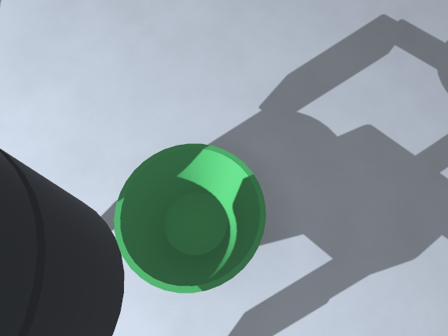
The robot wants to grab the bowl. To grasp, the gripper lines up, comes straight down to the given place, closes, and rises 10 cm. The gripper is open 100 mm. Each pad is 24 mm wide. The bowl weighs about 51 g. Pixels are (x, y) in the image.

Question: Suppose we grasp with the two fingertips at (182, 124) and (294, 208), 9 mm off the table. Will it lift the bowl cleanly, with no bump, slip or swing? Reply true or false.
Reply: false
